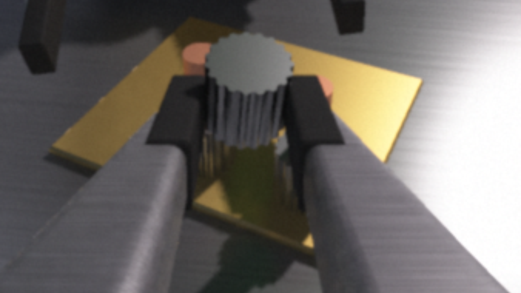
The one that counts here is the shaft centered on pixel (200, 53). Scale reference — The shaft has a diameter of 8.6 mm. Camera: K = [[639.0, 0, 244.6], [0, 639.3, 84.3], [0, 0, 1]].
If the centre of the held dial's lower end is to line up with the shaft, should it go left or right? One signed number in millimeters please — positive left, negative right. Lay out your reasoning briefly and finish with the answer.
Leading end at [244, 116], shaft at [200, 53]
Gap along the axis ≈ 4.4 mm
Pushed straight on, it lands at [244, 133]
Its miss has a component of 40.8 px right
Scale that way ≈ 4.61 px/mm
Offset = 40.8 / 4.61 = 8.9 mm
So: 8.9
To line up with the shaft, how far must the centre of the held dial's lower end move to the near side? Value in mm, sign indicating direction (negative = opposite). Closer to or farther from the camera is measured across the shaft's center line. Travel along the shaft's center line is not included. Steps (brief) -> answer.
Leading end at [244, 116], shaft at [200, 53]
Gap along the axis ≈ 4.4 mm
Pushed straight on, it lands at [244, 133]
Its miss has a component of 81.3 px to the near side
Scale that way ≈ 2.85 px/mm
Offset = 81.3 / 2.85 = 28.5 mm
So: -28.5
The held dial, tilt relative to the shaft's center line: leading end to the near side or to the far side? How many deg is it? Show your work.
Leading end at [244, 116]
10 mm back along its center line: [247, 81]
If it were straight, that would be at [244, 75]
The difference has a component of 4.8 px to the near side
At about 3.27 px/mm, that's 4.8 / 3.27 = 1.5 mm
Its rear end leans asin(1.5 / 10) = 9° that way, so its leading end points to the far side
So: 9 degrees to the far side
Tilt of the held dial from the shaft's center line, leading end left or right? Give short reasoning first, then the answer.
Leading end at [244, 116]
10 mm back along its center line: [247, 81]
If it were straight, that would be at [244, 75]
The difference has a component of 3.1 px right
At about 5.4 px/mm, that's 3.1 / 5.4 = 0.6 mm
Its rear end leans asin(0.6 / 10) = 3° that way, so its leading end points left
So: Left
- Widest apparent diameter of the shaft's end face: 36 px
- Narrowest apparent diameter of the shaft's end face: 21 px
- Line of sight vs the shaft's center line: 55 degrees
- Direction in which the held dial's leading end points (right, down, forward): [-0.06, 0.69, 0.72]
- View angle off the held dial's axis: 41 degrees
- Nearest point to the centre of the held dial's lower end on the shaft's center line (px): [200, 37]
